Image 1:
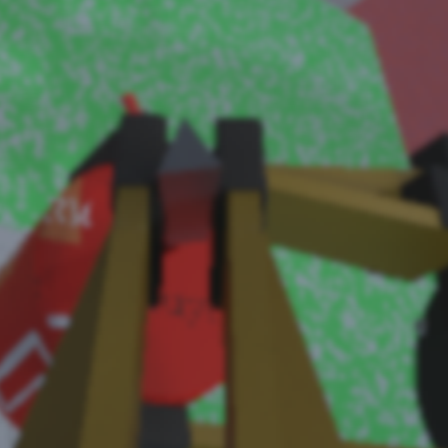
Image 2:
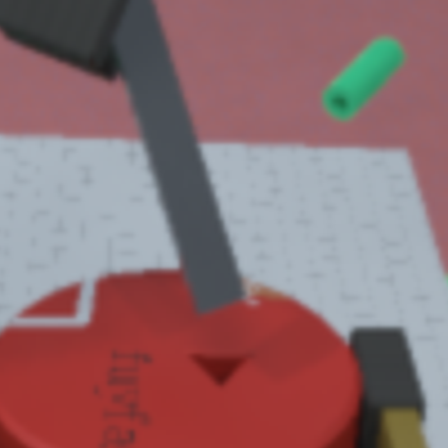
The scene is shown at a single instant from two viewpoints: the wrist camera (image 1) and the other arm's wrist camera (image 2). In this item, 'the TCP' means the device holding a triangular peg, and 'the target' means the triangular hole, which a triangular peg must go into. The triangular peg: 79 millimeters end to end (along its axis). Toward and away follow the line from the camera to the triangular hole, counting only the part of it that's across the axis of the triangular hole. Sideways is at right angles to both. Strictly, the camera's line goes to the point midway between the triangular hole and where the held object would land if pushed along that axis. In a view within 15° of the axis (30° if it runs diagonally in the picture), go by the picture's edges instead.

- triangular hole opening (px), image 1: [157, 243]
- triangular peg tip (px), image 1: [186, 231]
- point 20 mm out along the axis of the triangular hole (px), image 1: [202, 200]
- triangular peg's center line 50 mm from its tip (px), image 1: [187, 190]
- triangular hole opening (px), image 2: [219, 363]
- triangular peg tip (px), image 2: [213, 308]
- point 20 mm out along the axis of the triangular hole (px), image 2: [225, 222]
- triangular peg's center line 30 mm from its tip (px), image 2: [141, 75]
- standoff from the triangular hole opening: 9.1 mm
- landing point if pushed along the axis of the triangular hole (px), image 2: [211, 371]
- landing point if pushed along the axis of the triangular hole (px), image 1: [166, 250]
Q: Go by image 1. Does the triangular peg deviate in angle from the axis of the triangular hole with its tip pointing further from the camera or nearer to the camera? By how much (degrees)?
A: further, 32°
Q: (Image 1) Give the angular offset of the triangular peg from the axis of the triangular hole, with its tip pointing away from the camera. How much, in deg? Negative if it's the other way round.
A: 32
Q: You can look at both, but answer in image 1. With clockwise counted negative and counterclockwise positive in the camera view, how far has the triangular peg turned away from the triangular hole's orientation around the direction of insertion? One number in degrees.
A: -21°
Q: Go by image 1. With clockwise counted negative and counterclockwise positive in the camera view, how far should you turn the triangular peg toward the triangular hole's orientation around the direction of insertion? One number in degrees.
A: +21°
